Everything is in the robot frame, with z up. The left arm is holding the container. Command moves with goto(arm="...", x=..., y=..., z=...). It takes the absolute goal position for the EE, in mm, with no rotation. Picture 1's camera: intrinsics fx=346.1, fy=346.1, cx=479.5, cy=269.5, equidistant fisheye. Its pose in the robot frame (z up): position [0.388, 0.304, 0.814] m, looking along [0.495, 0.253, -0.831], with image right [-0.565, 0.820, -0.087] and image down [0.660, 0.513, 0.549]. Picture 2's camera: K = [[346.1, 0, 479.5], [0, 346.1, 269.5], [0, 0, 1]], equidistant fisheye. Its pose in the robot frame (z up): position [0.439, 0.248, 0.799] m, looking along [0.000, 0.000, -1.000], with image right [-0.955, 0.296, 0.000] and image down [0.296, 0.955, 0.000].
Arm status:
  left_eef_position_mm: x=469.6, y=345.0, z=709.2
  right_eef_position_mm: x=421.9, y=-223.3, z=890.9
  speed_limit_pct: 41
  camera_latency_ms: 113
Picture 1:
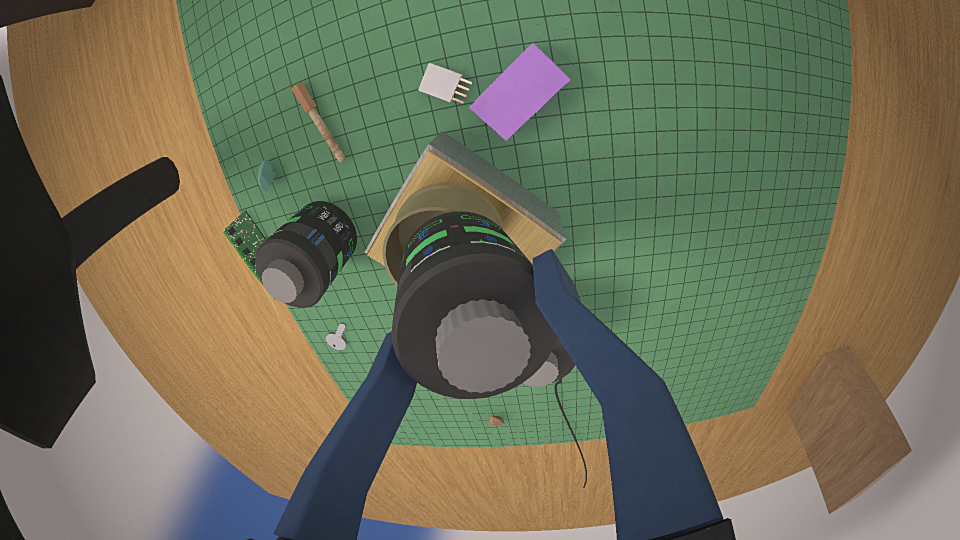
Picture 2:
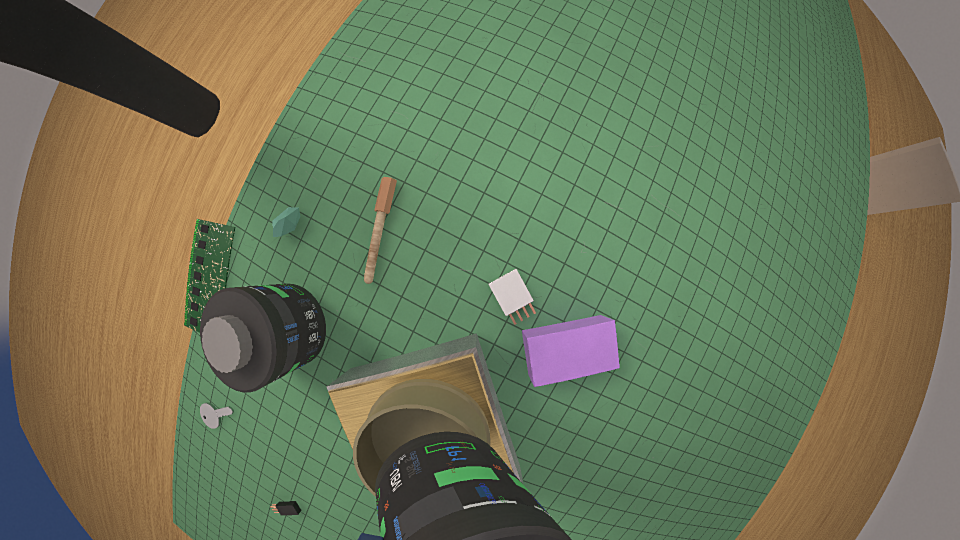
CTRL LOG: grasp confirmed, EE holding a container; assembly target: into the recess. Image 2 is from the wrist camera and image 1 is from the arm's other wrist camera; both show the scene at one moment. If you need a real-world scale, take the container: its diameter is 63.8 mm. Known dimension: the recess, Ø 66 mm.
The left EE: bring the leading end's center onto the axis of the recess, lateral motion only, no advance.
goto(arm="left", x=479.8, y=336.0, z=709.2)
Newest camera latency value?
113 ms
